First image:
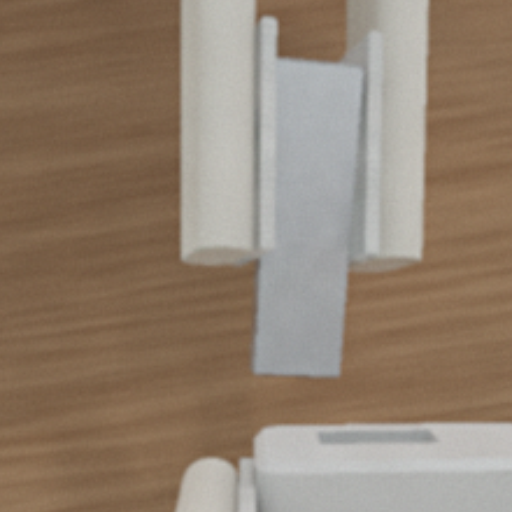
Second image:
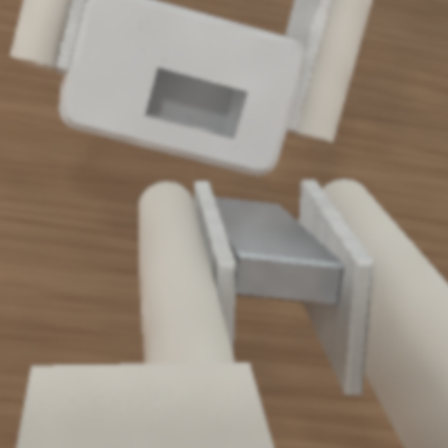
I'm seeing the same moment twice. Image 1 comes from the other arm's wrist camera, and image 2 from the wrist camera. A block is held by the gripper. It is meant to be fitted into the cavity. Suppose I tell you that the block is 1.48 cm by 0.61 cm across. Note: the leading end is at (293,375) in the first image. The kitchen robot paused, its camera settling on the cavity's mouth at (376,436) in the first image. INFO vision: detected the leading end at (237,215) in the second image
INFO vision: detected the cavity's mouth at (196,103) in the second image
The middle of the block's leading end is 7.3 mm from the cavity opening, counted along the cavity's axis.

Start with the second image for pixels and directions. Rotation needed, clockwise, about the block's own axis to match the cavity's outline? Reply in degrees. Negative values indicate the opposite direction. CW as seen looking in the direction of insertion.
8
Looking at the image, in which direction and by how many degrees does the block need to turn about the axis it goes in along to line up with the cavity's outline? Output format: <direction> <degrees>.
clockwise 8
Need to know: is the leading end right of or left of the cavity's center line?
right
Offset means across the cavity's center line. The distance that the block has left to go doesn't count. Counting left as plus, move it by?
7.1 mm
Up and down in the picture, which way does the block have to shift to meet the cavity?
Up
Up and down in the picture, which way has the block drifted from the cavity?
Down
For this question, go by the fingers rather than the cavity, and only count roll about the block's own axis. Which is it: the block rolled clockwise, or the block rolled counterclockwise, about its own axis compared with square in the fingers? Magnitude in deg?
clockwise, 7°
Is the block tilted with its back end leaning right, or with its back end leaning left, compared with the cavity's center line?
left
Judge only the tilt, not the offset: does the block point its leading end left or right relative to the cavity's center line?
right
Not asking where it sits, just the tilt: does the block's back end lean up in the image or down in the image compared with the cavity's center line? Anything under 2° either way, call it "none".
none
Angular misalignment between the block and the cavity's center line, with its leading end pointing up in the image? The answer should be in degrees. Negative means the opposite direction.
-1
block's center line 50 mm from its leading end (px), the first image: (313,65)
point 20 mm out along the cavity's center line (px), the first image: (379,308)
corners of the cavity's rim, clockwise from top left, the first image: (316,431), (428,429), (441,442), (320,444)
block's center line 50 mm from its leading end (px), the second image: (287,280)
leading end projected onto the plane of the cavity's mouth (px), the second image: (230,208)
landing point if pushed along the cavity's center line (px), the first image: (293,416)
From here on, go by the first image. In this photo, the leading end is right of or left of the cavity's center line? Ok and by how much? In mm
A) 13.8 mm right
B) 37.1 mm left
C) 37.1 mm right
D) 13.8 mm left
D
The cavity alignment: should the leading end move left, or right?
right
